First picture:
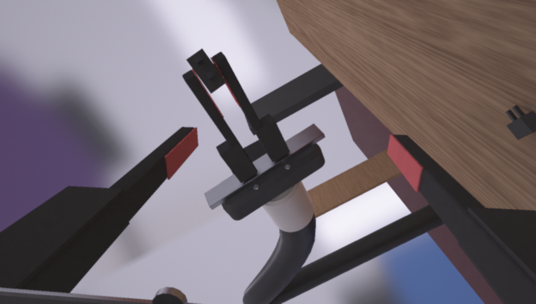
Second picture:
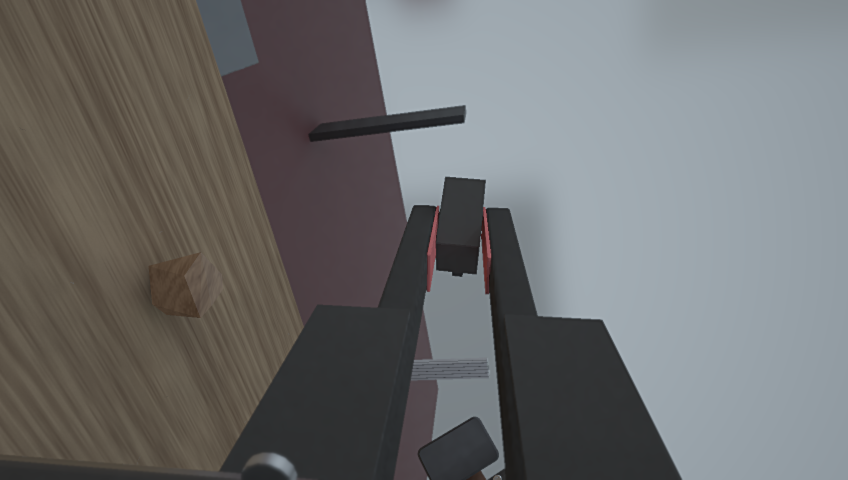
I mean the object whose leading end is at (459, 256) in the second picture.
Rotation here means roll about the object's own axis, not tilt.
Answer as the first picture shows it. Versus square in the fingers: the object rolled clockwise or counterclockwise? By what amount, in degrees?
Counterclockwise, 4 degrees
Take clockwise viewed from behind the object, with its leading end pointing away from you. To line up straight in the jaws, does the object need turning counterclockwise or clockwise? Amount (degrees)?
Counterclockwise, 4 degrees
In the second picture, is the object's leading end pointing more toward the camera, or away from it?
Away
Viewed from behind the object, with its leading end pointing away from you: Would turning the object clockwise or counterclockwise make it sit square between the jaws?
Counterclockwise
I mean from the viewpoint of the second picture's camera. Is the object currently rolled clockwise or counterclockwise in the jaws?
Clockwise
